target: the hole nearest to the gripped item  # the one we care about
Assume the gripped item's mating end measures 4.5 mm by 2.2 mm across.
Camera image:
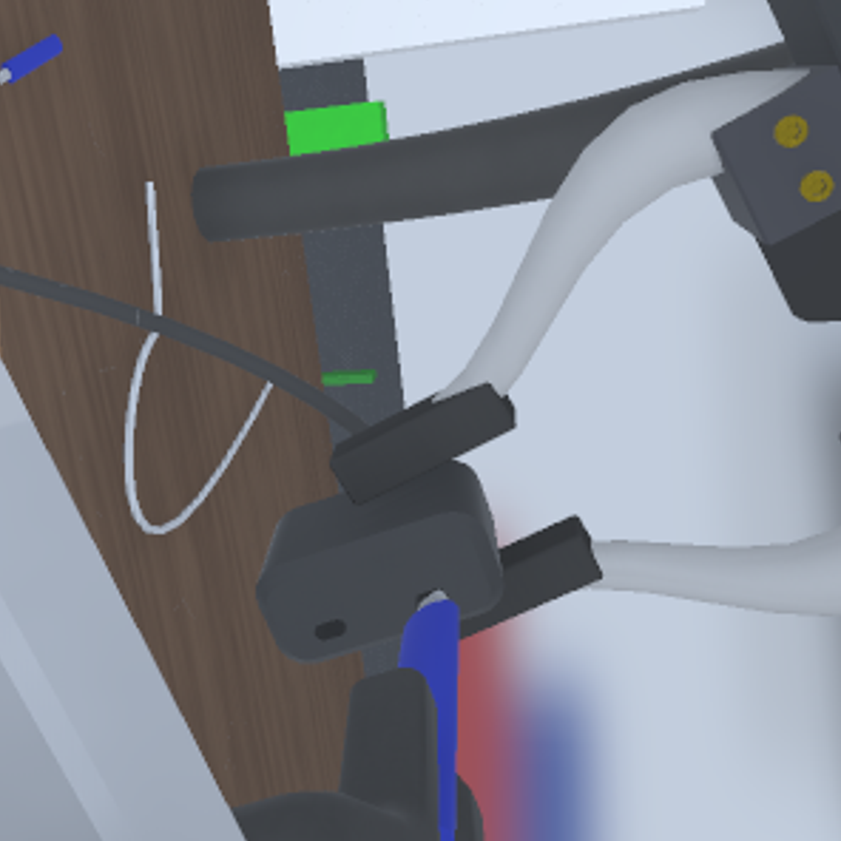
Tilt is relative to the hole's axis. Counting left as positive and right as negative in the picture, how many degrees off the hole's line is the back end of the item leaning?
3°

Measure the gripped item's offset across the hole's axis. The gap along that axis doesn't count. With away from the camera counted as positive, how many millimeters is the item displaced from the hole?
-4.8 mm

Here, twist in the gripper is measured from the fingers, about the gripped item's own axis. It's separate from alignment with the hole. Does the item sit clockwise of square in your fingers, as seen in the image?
No

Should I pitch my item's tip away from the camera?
No.

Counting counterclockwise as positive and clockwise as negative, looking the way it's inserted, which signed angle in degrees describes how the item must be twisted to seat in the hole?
-21°

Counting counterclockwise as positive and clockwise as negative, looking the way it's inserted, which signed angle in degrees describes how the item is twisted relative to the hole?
21°

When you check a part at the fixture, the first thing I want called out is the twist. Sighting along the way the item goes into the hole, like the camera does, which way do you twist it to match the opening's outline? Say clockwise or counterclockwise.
clockwise
